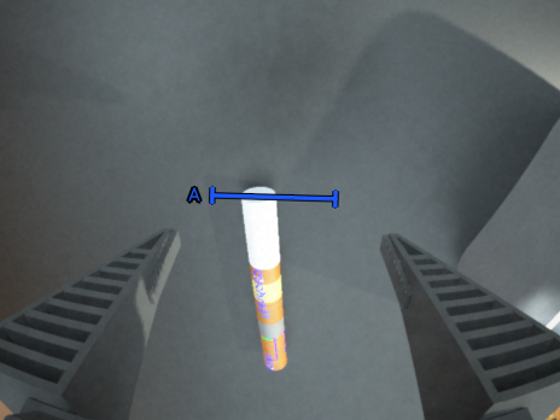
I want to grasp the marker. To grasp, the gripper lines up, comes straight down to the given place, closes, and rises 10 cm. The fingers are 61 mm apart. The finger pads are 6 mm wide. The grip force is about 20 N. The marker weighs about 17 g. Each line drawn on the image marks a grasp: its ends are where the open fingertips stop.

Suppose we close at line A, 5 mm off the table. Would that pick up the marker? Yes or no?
Yes
